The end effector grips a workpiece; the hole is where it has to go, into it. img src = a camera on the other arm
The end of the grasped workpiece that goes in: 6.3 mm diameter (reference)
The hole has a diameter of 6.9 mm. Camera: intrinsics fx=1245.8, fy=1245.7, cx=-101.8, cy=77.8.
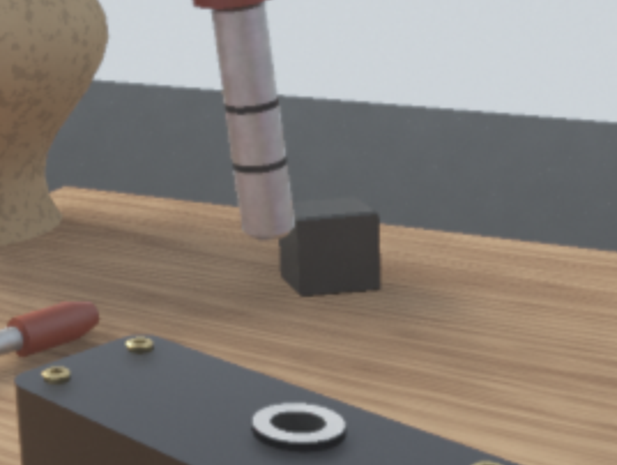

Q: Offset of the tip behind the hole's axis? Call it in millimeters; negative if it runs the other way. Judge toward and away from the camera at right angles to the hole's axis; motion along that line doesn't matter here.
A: 1
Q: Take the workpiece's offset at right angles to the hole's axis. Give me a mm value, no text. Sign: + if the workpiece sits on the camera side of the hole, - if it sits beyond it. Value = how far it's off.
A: -1
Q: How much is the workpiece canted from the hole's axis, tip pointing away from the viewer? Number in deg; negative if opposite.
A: 5
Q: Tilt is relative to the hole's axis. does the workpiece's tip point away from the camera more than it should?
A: yes
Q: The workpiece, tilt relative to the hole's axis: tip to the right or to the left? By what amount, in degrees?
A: Right, 5 degrees
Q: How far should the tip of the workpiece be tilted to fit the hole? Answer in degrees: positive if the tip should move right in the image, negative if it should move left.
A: -5°
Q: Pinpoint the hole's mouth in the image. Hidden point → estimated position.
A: (298, 422)
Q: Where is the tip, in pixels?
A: (269, 233)
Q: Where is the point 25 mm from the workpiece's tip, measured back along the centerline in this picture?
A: (242, 39)
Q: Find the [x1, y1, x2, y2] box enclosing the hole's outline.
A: [269, 410, 327, 434]
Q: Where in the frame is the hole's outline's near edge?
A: (298, 434)
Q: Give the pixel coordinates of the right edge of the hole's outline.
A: (327, 423)
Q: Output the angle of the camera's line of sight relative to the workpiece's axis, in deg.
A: 69 degrees
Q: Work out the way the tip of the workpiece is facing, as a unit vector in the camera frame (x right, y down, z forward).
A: [0.19, 0.96, 0.20]
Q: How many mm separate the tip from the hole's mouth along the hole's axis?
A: 24 mm
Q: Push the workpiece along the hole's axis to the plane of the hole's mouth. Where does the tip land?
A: (277, 417)
